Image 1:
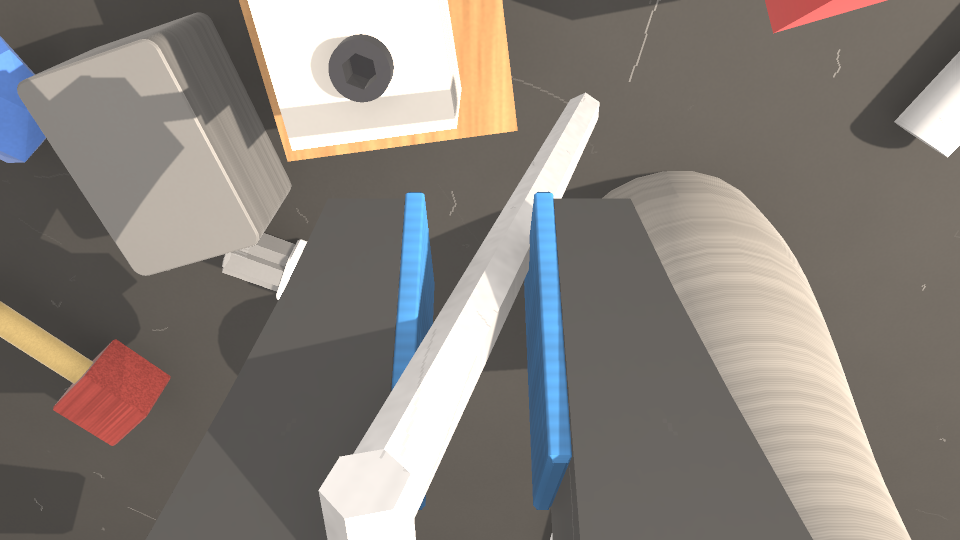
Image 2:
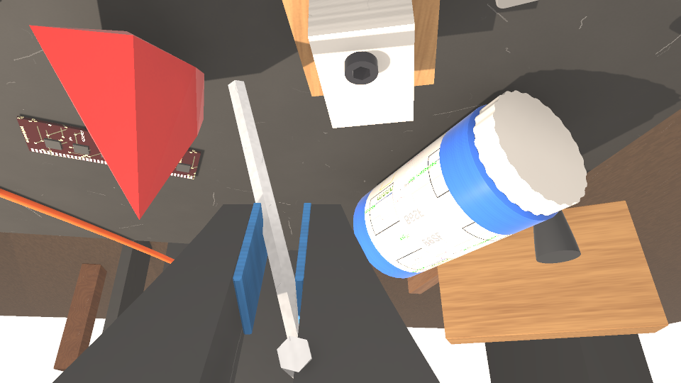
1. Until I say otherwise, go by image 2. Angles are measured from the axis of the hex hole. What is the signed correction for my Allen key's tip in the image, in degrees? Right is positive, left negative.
16°
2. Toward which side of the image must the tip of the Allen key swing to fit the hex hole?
Right
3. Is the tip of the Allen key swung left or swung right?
It's swung left.
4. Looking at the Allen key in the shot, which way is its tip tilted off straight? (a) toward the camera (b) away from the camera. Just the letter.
b
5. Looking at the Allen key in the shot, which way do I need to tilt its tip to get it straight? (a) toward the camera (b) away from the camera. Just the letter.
a
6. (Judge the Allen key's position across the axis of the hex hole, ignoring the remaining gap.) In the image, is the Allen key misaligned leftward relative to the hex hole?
Yes
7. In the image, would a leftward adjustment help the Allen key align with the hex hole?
No
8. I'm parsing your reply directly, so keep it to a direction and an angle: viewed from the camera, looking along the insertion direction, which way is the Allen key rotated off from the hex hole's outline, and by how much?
clockwise 8°
